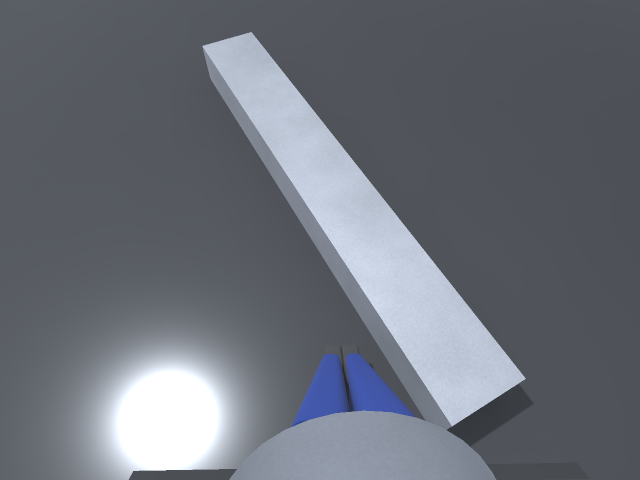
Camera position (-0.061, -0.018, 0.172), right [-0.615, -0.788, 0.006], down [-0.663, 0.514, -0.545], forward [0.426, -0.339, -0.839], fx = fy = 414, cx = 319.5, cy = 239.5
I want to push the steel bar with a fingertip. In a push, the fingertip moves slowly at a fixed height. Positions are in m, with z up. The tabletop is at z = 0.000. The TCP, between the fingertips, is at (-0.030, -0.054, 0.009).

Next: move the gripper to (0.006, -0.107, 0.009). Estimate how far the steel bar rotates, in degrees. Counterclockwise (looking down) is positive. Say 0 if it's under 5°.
16

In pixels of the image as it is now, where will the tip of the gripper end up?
(380, 236)

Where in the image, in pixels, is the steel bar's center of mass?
(320, 183)
